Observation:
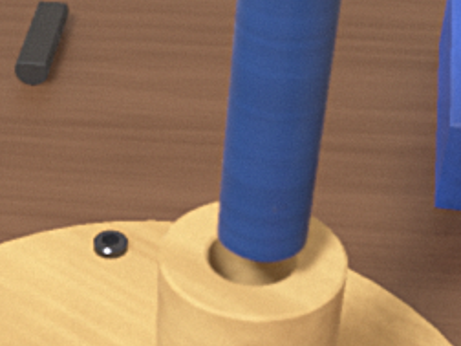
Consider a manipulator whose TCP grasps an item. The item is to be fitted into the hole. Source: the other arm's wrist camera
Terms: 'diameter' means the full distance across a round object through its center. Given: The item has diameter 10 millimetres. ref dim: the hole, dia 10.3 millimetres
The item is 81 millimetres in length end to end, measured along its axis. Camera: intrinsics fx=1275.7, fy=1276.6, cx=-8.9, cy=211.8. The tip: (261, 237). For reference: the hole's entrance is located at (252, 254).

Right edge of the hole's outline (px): (297, 258)
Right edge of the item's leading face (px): (301, 241)
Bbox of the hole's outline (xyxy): [207, 226, 297, 284]
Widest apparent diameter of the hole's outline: 90 px
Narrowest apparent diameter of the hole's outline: 57 px
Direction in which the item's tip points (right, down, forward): [0.04, 0.80, 0.60]
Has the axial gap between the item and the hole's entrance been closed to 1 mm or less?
No
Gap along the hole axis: 4.9 mm
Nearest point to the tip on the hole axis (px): (254, 221)
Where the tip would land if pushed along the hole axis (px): (258, 270)
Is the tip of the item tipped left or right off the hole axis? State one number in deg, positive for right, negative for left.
-1.1
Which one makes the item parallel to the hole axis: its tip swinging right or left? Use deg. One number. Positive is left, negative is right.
-1.1
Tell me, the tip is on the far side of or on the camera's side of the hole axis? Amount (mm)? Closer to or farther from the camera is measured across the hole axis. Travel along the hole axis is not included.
Camera's side, 2.7 mm
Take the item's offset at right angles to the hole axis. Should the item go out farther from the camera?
Yes
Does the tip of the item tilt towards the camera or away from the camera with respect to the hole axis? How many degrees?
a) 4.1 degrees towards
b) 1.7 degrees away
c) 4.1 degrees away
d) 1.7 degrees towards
d
